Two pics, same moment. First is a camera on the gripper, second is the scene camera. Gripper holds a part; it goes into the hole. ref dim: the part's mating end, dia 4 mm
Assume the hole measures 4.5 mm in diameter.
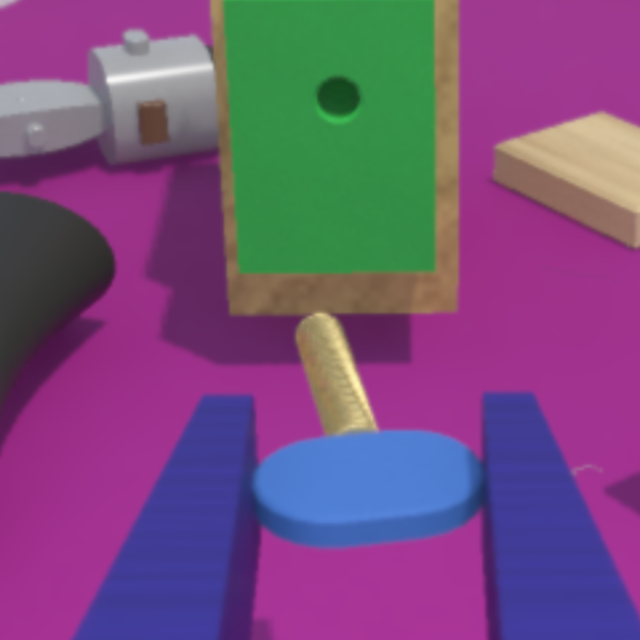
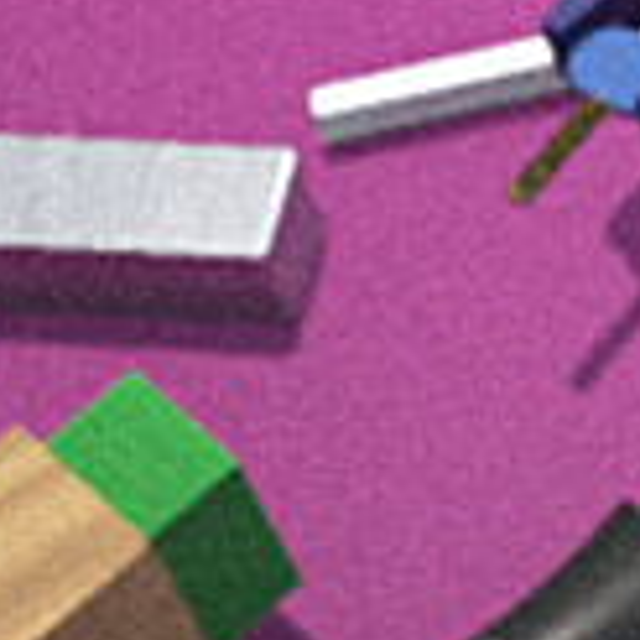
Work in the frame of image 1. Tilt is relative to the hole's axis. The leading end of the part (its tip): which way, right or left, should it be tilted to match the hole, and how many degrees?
Right, 10°
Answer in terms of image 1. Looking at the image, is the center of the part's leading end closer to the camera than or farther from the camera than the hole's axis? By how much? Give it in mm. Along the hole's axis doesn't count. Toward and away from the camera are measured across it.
0 mm
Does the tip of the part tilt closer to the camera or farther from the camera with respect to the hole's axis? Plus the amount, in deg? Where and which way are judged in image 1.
Farther, 1°
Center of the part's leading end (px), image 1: [318, 334]
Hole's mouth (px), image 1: [338, 99]
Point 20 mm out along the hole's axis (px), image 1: [332, 173]
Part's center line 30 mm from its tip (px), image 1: [382, 527]
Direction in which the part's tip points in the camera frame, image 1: [-0.19, -0.48, 0.86]
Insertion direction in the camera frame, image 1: [-0.01, -0.49, 0.87]
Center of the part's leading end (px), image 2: [515, 199]
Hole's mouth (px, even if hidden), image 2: [206, 456]
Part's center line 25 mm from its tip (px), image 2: [628, 70]
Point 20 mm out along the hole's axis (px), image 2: [323, 358]
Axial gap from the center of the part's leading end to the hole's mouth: 54 mm
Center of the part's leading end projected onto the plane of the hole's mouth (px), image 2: [207, 457]
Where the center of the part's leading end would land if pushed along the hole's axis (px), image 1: [336, 100]
